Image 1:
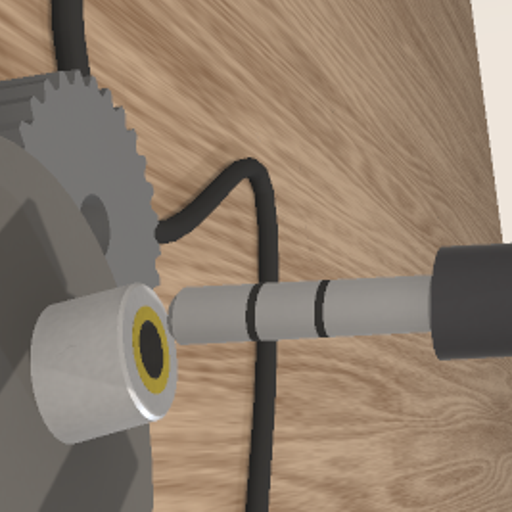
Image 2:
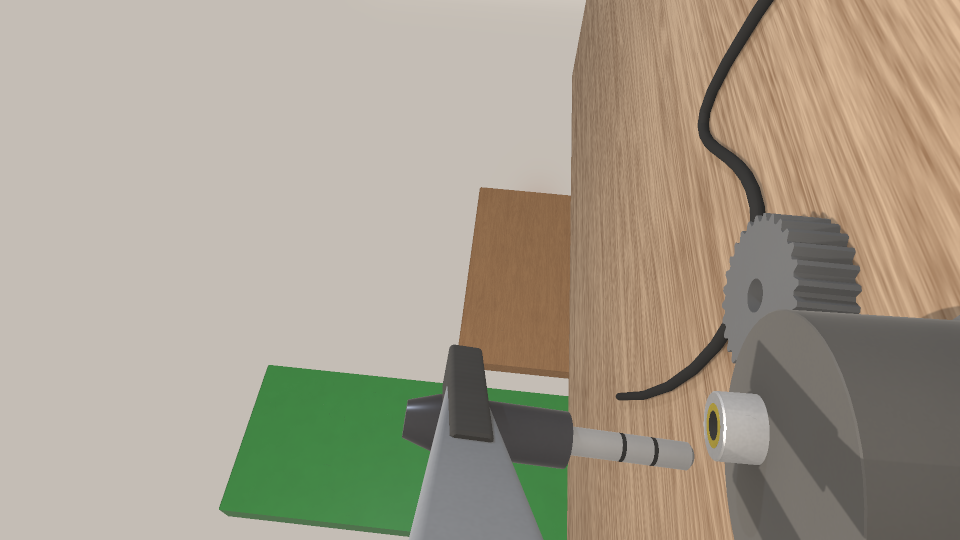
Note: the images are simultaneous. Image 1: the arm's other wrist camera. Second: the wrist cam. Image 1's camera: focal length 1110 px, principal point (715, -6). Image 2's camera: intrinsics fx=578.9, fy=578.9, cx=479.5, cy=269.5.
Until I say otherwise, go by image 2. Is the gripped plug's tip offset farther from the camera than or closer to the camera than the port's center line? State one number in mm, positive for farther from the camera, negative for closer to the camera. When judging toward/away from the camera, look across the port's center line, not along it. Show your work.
Image 2: tip at (689, 456), port at (713, 425)
Image 1: tip at (175, 316), port at (151, 349)
Let g be the gap along the axis, d the offset away from image 2's camera, and s the offset downward in image 2
s ≈ 7.5 mm
In image 2 it looks 5.1 mm out along the axis: 0.96 g + 0.29 d - 0.01 s = 5.1
In image 1 it looks -2.9 mm across the axis (down is positive): -0.86 d - 0.51 s = -2.9
Solving: g = 5.7 mm, d = -1.1 mm
So: -1.1

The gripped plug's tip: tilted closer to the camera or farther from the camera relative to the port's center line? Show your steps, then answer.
If it were straight, the gripped plug would be seen about 75° from end-on
It's seen about 63° from end-on
Its rear end leans 75 - 63 = 12° closer to the camera, so its tip points farther from the camera
So: Farther
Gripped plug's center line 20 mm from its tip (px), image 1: (353, 307)
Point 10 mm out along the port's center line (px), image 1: (237, 326)
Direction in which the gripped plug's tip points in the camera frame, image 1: [-1.00, 0.04, -0.04]
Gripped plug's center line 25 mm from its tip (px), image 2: (585, 442)
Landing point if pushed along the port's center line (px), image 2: (715, 458)
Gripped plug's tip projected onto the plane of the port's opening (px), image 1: (123, 330)
